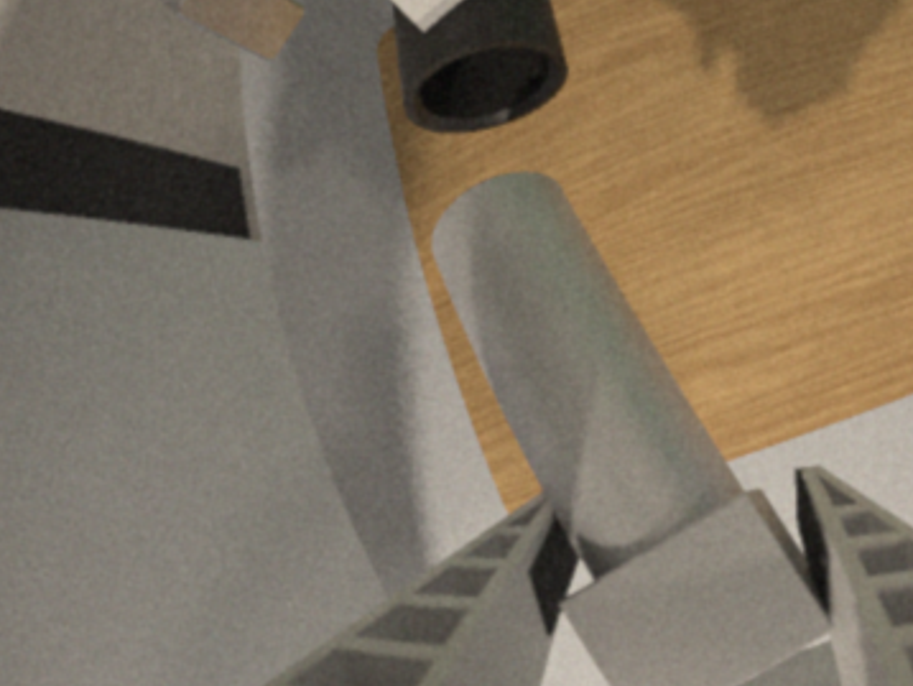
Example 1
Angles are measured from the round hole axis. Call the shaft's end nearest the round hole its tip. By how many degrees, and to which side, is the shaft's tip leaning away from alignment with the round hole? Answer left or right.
10 degrees, left
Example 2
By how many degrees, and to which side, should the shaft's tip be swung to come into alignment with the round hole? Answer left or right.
10 degrees, right
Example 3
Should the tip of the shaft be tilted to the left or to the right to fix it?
The tip should be tilted to the right.
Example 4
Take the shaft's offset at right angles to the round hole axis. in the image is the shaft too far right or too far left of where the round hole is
too far left
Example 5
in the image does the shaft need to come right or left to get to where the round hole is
right
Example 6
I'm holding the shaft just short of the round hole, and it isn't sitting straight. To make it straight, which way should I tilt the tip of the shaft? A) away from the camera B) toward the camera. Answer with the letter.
B
